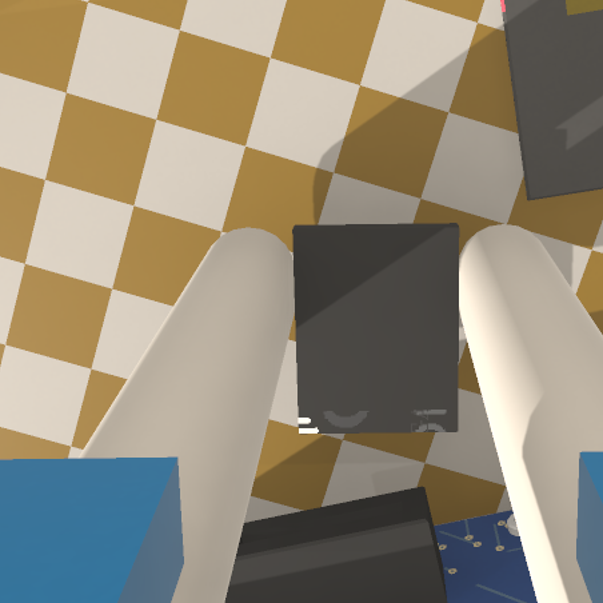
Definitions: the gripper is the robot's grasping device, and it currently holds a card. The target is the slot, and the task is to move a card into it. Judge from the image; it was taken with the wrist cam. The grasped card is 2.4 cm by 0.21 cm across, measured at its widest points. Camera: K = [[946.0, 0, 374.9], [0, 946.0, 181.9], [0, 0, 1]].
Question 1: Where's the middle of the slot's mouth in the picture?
(320, 522)
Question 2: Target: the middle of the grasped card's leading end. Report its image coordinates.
(378, 430)
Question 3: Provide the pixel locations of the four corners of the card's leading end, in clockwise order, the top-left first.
(299, 428), (456, 426), (458, 432), (298, 434)
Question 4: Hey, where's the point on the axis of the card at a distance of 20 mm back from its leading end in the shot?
(376, 304)
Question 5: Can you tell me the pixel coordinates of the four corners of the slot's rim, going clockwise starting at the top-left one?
(240, 534), (401, 501), (402, 510), (238, 544)
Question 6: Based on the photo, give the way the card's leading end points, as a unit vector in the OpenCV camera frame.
[0.01, 0.98, 0.20]
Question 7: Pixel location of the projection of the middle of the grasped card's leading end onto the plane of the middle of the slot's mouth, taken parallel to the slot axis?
(390, 482)
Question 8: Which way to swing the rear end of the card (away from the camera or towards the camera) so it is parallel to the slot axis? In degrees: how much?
2° away
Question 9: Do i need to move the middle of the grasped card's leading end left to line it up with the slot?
Yes
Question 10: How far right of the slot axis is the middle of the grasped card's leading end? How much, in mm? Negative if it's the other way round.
11.6
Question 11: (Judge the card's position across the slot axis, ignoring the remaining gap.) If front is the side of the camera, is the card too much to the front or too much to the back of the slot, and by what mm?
Too much to the back, 5.7 mm.
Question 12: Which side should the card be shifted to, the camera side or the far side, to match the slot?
The camera side, 5.7 mm.
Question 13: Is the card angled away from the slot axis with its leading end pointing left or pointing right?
Left
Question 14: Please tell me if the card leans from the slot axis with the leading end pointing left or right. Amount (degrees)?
12° left
